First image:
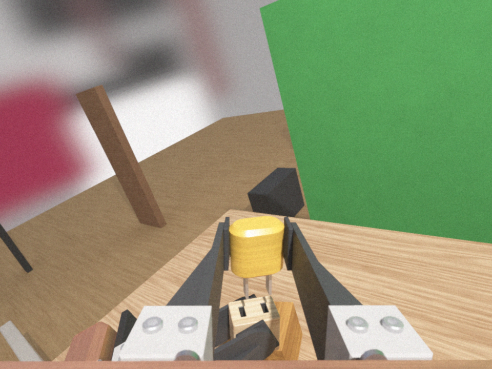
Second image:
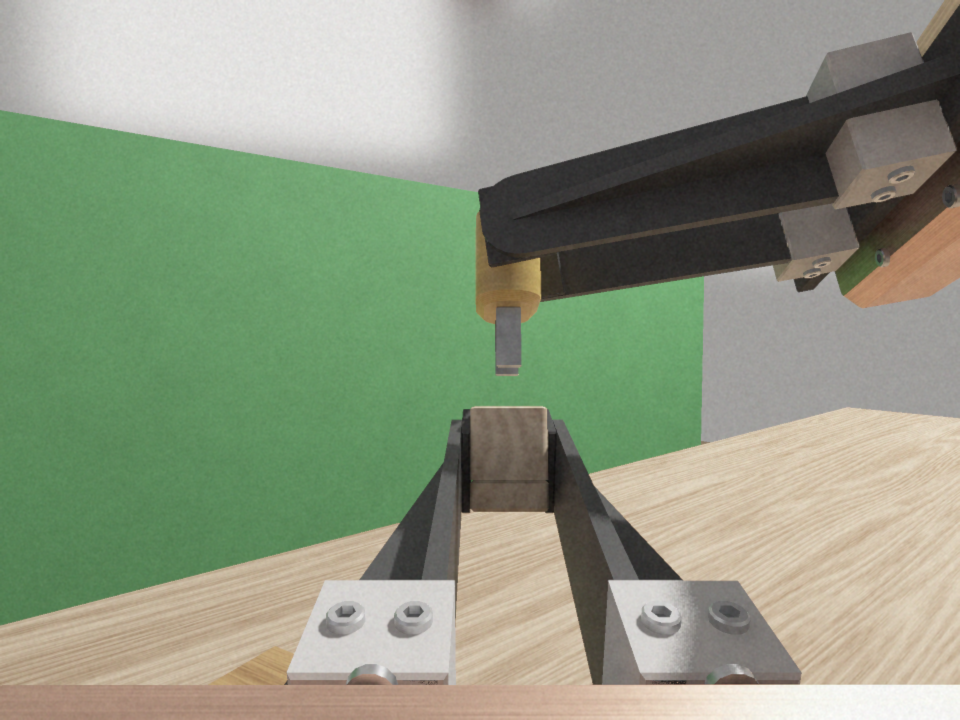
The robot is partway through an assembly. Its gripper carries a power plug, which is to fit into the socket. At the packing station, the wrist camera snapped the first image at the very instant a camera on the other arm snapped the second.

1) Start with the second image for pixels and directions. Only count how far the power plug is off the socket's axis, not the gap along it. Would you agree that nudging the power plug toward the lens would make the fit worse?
No

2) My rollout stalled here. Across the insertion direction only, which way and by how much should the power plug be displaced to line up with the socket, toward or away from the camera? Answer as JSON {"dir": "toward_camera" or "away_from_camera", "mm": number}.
{"dir": "toward_camera", "mm": 2.3}

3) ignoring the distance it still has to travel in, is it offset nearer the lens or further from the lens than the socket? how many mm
further from the lens, 2.3 mm
